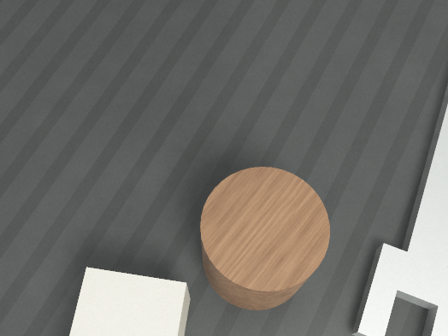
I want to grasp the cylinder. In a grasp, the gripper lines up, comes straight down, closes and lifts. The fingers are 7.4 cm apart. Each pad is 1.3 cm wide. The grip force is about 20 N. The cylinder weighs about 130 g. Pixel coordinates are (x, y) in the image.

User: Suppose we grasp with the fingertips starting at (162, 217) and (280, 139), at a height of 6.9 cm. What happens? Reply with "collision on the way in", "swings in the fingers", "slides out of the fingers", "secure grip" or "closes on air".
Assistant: closes on air
